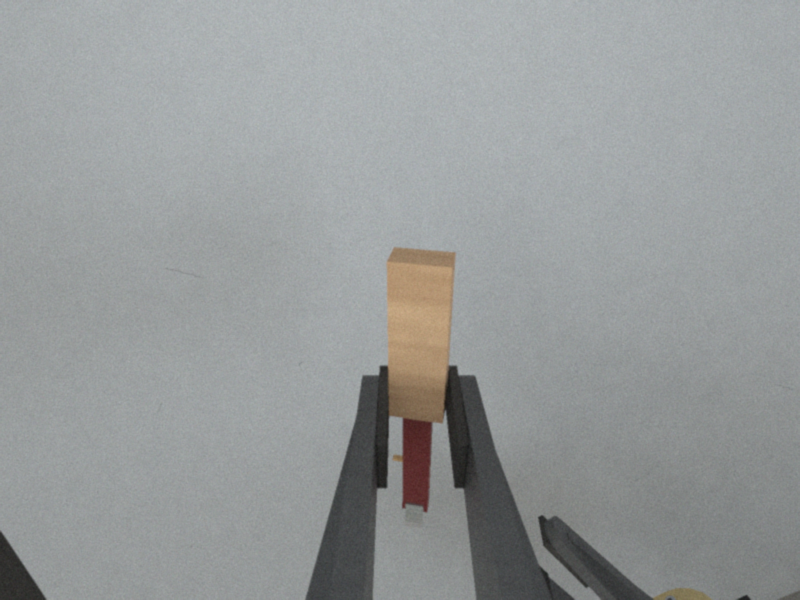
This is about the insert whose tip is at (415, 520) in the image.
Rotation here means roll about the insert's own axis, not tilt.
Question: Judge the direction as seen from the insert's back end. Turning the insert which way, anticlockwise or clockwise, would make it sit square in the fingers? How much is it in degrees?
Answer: 11° anticlockwise
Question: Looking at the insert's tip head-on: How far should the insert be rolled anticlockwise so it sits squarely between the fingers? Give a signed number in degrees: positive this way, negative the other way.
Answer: -11
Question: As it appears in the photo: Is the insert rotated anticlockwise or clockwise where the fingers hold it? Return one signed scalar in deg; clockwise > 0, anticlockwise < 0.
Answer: +11
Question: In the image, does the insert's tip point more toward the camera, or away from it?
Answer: away
